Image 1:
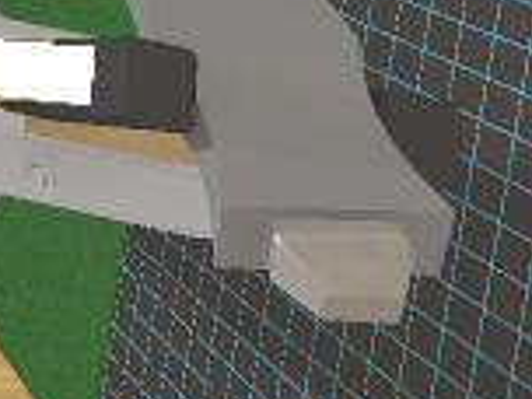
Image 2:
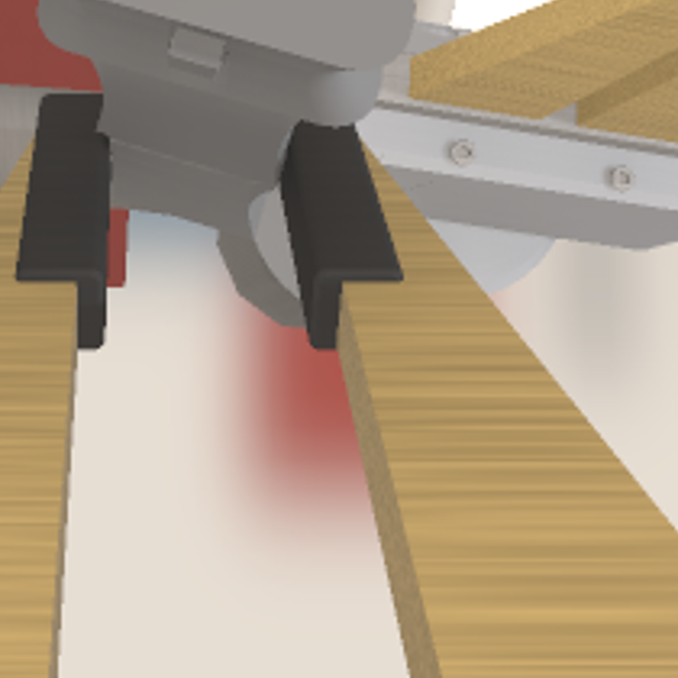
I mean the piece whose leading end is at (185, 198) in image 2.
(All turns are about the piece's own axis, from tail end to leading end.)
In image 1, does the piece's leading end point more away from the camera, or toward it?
Toward

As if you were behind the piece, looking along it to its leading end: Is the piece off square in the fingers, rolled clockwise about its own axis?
Yes
